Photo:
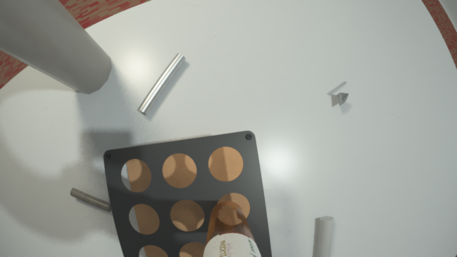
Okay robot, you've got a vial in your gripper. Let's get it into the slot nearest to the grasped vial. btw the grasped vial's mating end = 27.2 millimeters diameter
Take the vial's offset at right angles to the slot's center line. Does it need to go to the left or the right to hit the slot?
right

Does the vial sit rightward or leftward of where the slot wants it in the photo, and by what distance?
Leftward, 6.5 mm

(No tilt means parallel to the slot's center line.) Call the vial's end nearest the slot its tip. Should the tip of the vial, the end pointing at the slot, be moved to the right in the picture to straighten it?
No

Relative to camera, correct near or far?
Near

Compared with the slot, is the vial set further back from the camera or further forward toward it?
Further back

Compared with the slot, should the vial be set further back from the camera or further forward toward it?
Further forward
